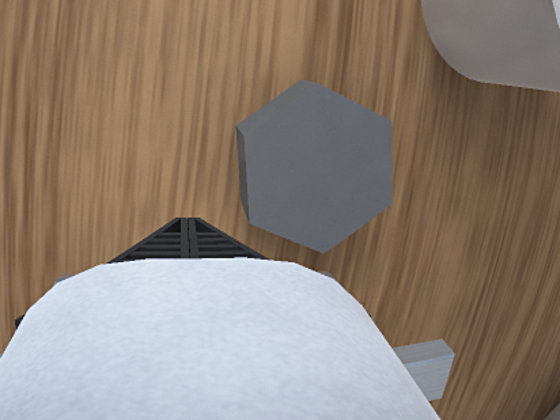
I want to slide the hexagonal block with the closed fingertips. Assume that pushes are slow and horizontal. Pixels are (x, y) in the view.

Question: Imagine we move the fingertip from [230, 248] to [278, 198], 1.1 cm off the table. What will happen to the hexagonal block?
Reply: It slides along with almost no turn.
